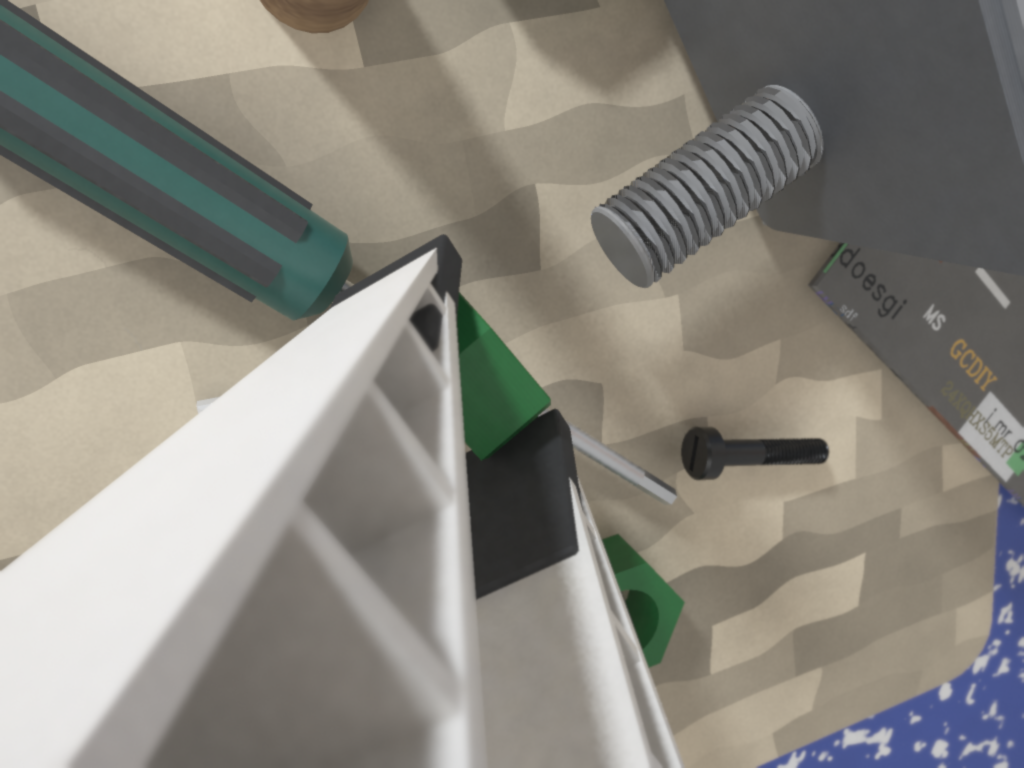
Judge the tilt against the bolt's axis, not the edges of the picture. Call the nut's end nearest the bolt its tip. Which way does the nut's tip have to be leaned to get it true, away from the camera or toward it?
Away
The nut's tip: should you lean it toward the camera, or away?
away
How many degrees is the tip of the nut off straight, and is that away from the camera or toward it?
6°, toward the camera
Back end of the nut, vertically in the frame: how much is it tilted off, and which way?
5°, down
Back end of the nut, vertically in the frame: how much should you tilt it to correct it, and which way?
5°, up
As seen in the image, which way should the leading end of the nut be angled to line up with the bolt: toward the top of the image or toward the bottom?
bottom
